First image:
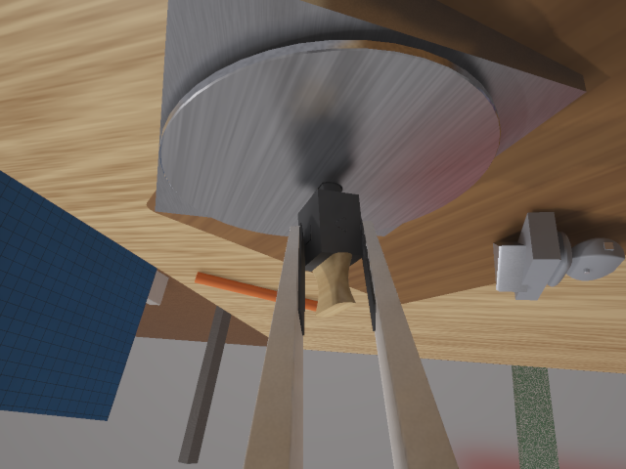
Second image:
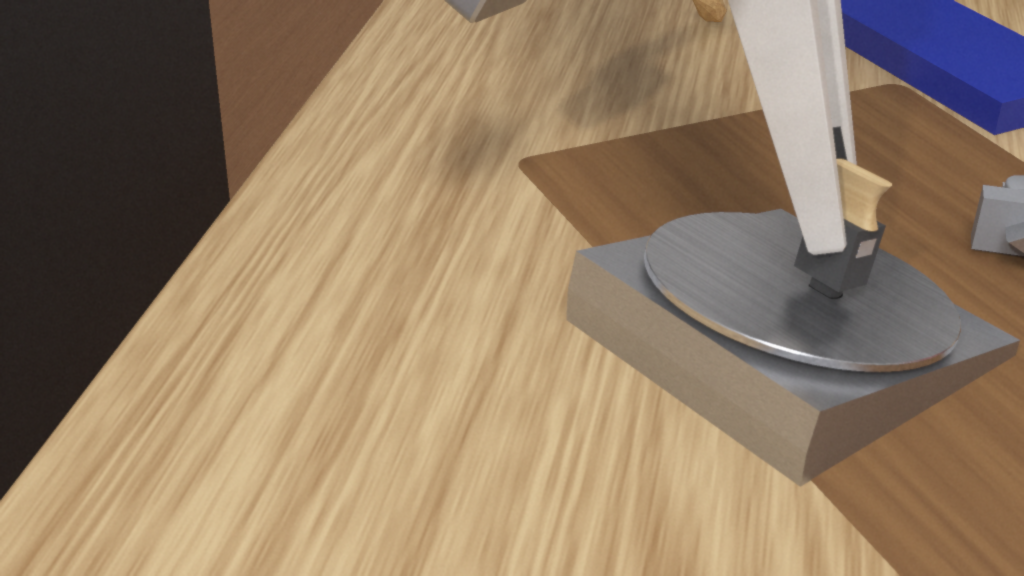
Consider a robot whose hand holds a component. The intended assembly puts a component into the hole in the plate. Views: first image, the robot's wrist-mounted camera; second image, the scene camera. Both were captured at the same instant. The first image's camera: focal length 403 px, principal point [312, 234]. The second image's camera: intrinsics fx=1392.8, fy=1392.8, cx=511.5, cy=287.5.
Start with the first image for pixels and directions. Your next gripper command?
It's lined up and straight, so guide it straight in.
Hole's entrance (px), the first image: [326, 190]
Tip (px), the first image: [326, 190]
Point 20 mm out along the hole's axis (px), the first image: [329, 235]
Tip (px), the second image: [825, 290]
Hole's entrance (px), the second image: [825, 290]
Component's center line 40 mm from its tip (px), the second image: [855, 195]
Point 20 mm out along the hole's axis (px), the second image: [840, 243]
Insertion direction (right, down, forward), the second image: [-0.17, 0.88, 0.45]
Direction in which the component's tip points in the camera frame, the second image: [-0.18, 0.88, 0.44]
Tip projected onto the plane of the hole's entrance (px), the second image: [825, 290]
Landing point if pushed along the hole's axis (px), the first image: [326, 190]
